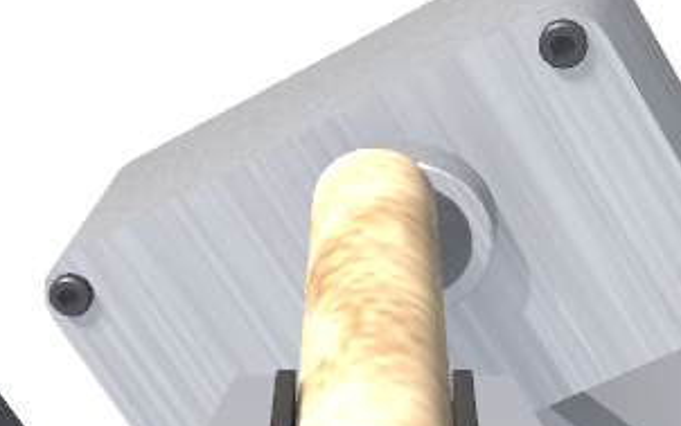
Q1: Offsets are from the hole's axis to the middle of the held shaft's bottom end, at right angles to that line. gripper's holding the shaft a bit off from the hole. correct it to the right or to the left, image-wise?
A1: to the right
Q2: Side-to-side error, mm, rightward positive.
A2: -6.0 mm
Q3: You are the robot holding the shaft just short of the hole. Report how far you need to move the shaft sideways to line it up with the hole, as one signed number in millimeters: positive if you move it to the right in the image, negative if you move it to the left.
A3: +6.0 mm
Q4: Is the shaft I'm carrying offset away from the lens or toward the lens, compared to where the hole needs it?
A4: It's offset toward the lens.
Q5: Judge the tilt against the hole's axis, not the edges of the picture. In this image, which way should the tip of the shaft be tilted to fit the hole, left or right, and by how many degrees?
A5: Right, 8 degrees
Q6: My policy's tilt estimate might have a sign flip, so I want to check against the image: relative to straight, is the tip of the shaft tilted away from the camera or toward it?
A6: The tip is tilted away from the camera.
